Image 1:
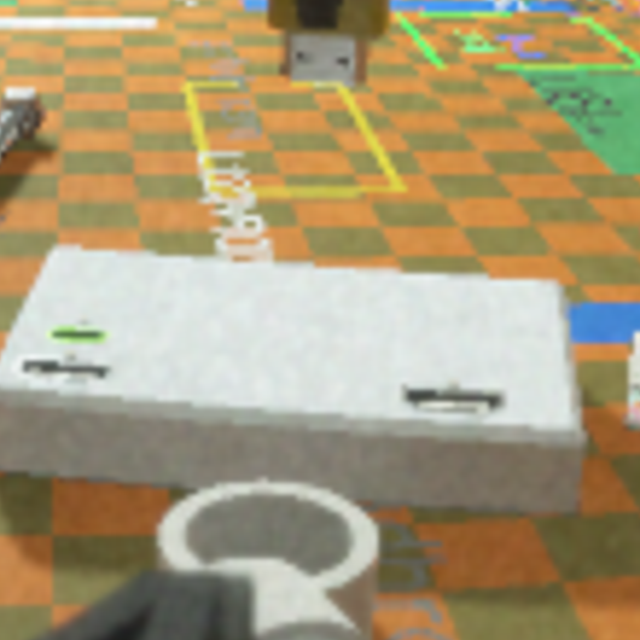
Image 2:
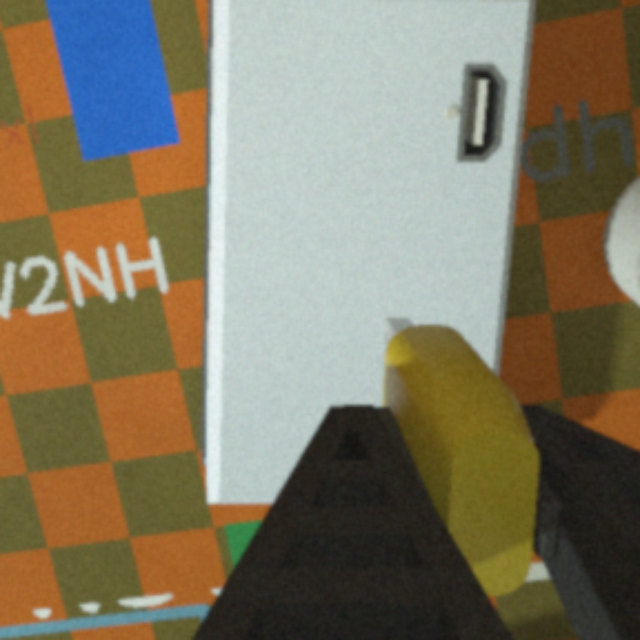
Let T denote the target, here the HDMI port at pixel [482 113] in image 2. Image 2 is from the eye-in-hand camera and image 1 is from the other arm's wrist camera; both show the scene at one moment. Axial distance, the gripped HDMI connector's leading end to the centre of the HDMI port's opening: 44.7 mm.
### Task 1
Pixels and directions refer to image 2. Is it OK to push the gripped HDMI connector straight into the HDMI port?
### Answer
Not yet. Swing the gripped HDMI connector's tail end 2° toward the bottom of the picture, pivoting on its tip. Shift the gripped HDMI connector 24.0 mm right and 24.4 mm toward the top of the picture. Then slide it straight in.
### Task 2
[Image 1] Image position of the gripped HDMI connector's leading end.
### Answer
(322, 79)
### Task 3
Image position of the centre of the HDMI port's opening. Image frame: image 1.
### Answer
(453, 400)
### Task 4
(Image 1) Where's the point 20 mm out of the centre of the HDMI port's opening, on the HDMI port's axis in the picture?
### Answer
(463, 292)
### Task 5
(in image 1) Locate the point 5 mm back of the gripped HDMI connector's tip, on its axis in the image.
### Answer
(325, 50)
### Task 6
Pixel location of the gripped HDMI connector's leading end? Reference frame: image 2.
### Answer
(400, 369)
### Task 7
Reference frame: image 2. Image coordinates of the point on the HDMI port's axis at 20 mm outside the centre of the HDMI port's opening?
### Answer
(530, 136)
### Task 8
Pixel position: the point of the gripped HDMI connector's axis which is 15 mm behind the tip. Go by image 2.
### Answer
(439, 431)
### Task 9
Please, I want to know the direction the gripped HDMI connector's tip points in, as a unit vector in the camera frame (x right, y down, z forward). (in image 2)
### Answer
[-0.03, -0.19, 0.98]
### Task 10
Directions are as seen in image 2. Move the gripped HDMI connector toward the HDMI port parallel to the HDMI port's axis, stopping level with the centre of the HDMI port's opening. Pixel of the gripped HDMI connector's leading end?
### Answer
(335, 250)
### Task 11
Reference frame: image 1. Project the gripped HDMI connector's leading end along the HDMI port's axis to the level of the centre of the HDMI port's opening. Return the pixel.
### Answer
(312, 318)
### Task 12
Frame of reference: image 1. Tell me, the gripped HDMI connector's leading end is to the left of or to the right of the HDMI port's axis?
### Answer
Left
